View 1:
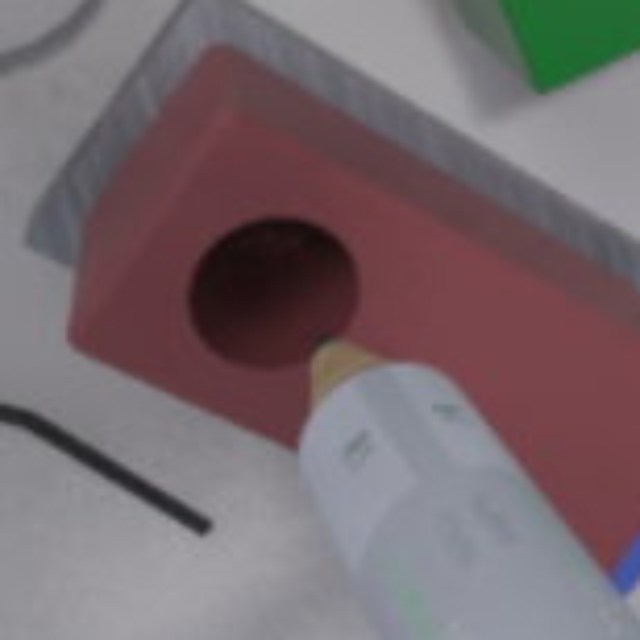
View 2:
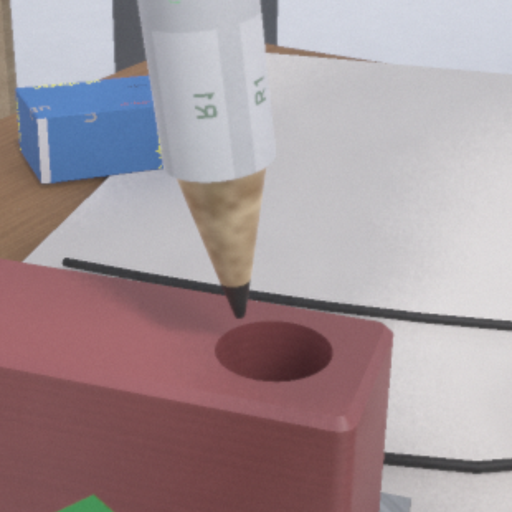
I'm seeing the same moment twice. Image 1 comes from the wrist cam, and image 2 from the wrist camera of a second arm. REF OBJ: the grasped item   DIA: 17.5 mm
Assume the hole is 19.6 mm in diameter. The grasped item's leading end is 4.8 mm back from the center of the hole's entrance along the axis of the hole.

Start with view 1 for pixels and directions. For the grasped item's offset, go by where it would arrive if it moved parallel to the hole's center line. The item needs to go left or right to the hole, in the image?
Left
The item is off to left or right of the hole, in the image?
Right
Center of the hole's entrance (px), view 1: (275, 294)
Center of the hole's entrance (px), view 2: (273, 350)
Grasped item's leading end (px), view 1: (321, 339)
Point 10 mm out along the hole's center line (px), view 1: (282, 326)
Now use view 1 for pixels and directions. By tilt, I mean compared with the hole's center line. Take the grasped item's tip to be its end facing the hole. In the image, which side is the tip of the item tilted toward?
Left
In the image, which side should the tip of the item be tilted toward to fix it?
Right
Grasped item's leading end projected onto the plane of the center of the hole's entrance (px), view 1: (317, 323)
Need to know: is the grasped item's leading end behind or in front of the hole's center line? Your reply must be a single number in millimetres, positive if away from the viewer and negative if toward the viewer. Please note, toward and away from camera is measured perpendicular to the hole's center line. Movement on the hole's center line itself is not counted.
+5.1
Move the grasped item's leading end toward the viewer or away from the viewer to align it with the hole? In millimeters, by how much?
Toward, 5.1 mm
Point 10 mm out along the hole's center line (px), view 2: (275, 296)
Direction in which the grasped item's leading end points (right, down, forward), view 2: [0.09, 0.89, 0.44]
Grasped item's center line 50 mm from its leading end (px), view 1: (455, 553)
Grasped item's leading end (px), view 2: (240, 315)
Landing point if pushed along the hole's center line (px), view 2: (239, 341)
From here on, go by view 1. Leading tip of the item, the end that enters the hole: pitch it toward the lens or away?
Away
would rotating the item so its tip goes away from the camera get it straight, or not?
yes
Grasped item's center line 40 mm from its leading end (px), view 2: (210, 86)
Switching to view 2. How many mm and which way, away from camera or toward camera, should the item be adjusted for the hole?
2.7 mm toward the camera.
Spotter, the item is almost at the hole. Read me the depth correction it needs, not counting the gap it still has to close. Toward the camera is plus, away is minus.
+2.7 mm
